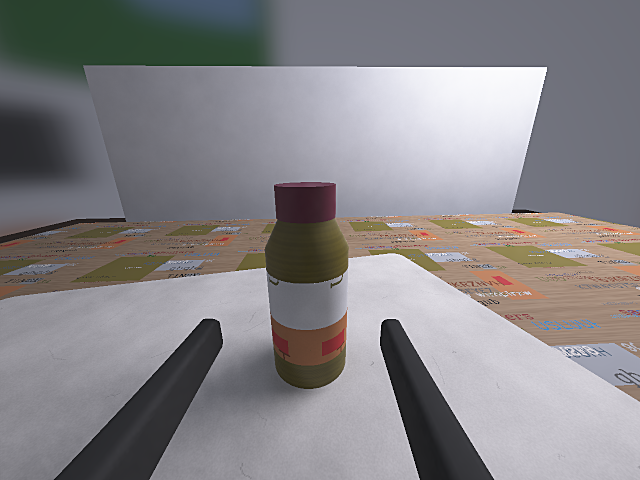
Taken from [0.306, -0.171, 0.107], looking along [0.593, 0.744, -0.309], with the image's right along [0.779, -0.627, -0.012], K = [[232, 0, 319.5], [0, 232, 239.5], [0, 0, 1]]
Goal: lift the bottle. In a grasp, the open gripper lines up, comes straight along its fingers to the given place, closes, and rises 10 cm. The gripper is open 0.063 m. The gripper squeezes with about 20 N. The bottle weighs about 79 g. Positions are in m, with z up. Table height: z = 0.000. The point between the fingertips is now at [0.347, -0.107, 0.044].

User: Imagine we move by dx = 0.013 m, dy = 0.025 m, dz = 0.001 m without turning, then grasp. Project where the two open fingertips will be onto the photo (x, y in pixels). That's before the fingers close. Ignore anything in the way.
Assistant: [232, 292] and [356, 292]

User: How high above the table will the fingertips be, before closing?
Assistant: 0.045 m

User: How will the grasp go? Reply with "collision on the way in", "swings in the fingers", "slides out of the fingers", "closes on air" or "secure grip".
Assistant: secure grip

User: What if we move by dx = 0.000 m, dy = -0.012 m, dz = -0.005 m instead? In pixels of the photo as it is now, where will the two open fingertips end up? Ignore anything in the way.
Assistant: [233, 360] and [407, 362]

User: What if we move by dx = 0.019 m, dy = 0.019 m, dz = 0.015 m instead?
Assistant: [245, 269] and [375, 269]

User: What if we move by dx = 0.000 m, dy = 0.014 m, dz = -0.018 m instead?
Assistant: [218, 349] and [353, 349]

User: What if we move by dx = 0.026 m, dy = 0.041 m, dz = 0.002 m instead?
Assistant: [245, 273] and [351, 273]

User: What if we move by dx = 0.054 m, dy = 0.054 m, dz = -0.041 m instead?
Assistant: [279, 309] and [362, 309]

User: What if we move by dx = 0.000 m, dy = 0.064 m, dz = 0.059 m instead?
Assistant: [167, 174] and [286, 172]

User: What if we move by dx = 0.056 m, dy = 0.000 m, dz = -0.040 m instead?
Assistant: [328, 347] and [435, 347]
